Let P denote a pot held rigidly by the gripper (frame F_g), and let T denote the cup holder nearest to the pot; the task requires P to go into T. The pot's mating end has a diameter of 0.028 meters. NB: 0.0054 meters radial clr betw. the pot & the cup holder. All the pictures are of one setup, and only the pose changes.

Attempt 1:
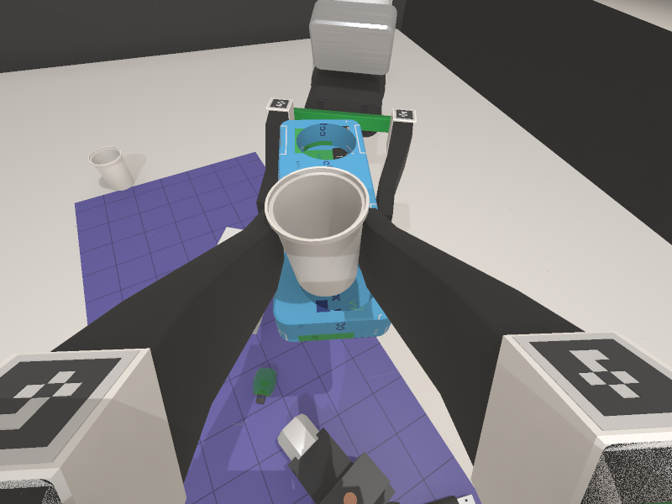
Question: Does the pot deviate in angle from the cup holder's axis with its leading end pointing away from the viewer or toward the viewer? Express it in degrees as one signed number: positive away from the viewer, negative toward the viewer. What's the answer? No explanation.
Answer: 0

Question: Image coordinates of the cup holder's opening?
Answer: (339, 272)

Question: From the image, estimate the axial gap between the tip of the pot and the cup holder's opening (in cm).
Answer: 0.29 cm

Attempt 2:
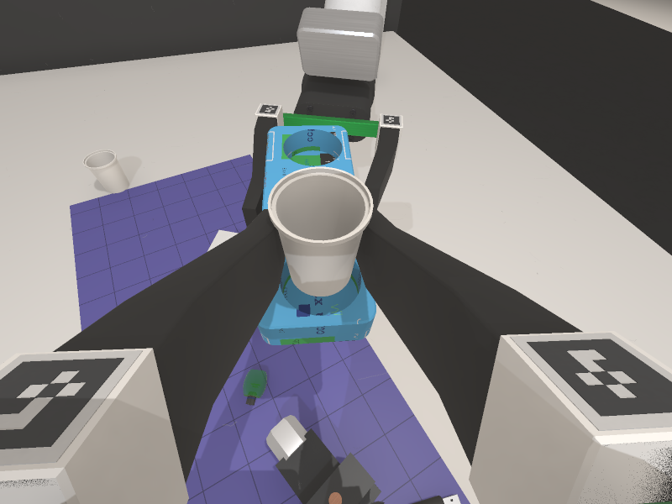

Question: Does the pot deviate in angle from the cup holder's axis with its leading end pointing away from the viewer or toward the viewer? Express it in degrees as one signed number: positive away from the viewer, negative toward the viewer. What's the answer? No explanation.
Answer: 0

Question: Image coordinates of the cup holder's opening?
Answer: (320, 277)

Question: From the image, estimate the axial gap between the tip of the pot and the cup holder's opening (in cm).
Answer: 0.76 cm

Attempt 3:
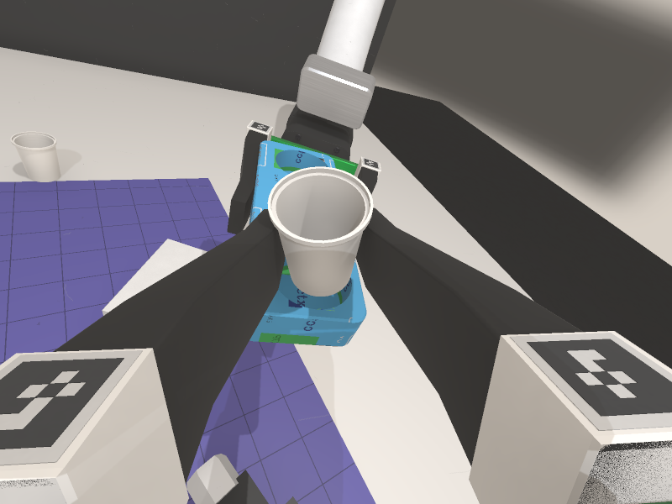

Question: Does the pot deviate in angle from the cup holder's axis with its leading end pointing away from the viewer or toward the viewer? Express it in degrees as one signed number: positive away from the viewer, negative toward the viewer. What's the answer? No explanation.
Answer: 15

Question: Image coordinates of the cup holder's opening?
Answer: (312, 274)

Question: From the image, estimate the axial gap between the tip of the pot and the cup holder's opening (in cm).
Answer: 0.48 cm
